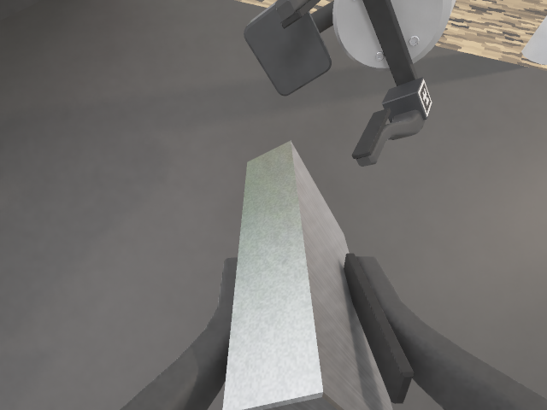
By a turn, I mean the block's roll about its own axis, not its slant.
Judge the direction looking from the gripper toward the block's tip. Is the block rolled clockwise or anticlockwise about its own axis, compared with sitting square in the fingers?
anticlockwise

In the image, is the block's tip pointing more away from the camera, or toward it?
away
